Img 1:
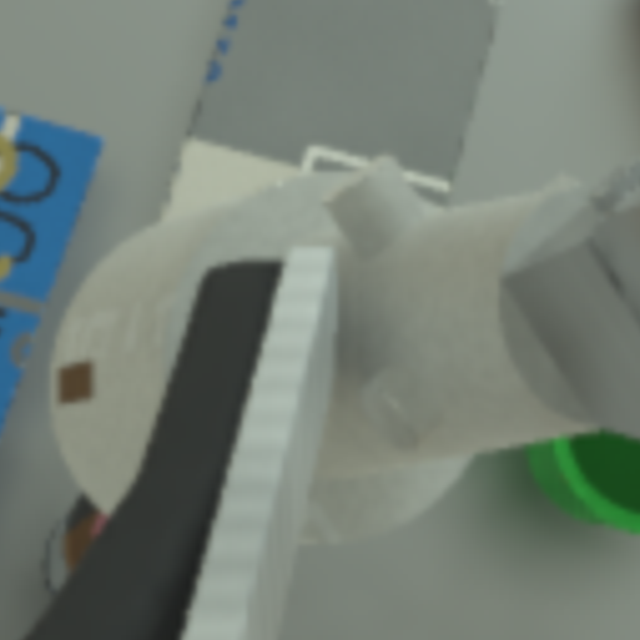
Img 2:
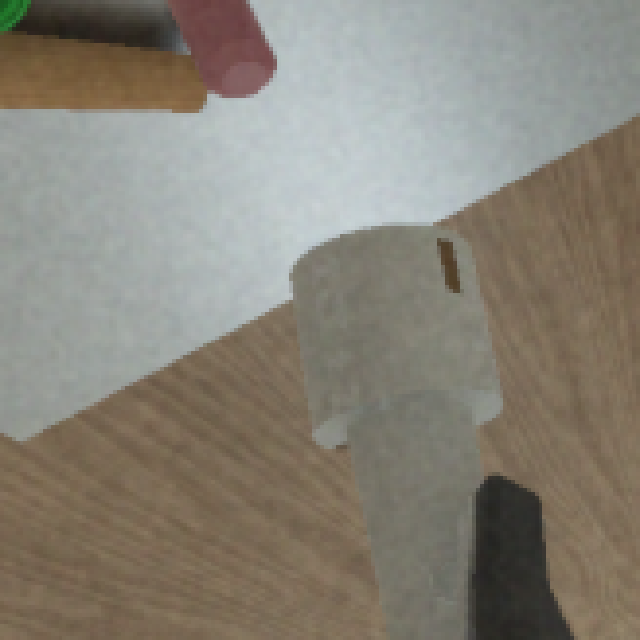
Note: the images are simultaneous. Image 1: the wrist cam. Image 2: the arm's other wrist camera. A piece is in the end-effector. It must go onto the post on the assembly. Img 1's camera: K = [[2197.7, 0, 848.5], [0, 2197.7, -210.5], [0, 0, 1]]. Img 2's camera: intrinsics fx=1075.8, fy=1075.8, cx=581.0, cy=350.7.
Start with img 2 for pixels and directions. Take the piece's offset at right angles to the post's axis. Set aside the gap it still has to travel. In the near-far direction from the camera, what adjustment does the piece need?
Move it nearer the camera.
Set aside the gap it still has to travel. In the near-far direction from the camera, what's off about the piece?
It's too far from the camera.
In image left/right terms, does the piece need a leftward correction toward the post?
Yes
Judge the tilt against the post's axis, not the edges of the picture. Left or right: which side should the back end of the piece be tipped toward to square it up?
Right
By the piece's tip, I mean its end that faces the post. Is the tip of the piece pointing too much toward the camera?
Yes
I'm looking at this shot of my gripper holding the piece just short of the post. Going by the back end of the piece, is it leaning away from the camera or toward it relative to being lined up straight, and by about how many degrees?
Away from the camera, 8°
